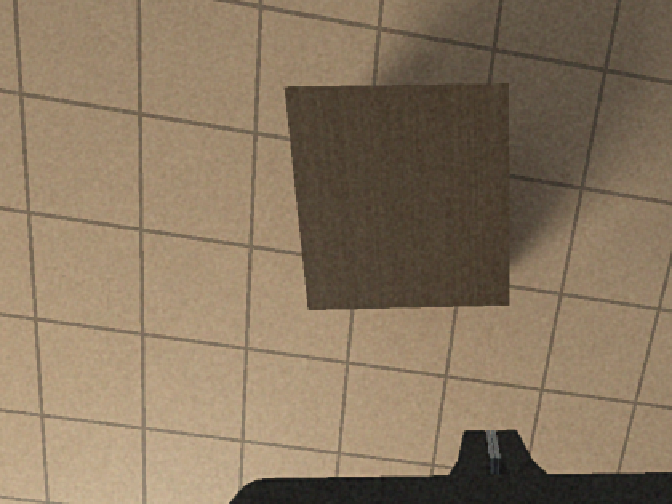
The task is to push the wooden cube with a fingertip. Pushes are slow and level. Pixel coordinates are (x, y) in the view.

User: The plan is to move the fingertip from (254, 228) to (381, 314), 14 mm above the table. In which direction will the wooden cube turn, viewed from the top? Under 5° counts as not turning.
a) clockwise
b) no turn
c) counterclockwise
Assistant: c
